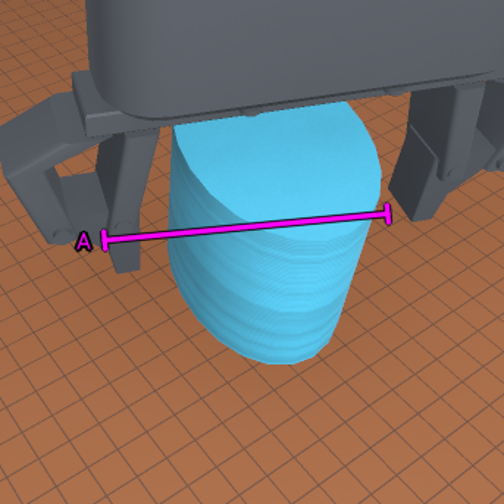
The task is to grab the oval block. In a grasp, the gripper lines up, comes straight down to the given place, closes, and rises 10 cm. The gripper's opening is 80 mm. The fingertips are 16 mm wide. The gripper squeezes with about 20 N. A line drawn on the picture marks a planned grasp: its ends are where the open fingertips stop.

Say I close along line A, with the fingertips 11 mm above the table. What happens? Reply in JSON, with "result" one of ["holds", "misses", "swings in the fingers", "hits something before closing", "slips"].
{"result": "holds"}
